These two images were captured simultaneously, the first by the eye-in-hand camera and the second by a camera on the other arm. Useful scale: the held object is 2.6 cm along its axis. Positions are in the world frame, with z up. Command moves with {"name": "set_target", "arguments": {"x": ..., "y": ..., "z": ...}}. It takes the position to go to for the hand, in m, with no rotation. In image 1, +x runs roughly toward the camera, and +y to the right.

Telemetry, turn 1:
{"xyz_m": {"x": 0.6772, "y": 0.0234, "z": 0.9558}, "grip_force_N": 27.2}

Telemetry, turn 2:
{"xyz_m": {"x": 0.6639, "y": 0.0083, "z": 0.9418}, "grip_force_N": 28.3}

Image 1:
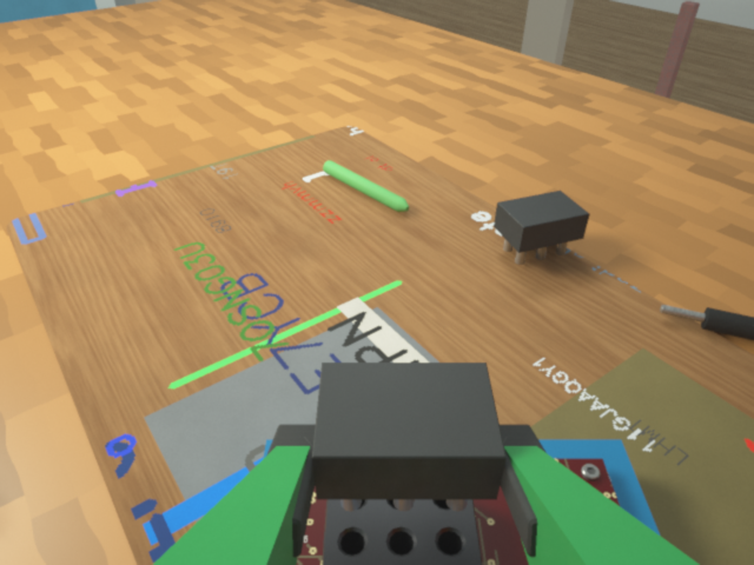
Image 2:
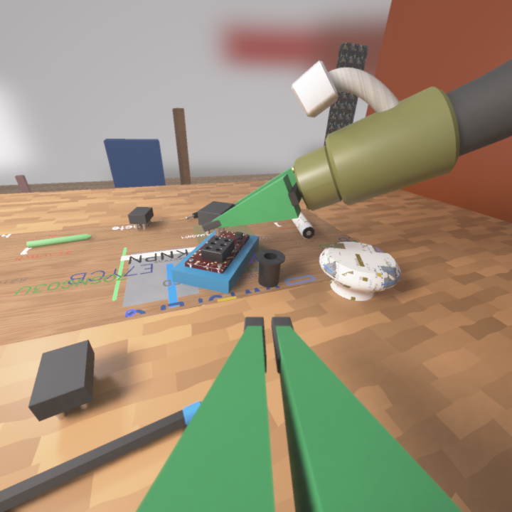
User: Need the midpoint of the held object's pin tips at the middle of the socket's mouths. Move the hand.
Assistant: {"name": "set_target", "arguments": {"x": 0.6641, "y": 0.0082, "z": 0.9244}}

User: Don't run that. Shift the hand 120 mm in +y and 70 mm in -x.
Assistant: {"name": "set_target", "arguments": {"x": 0.5939, "y": 0.1283, "z": 0.9418}}
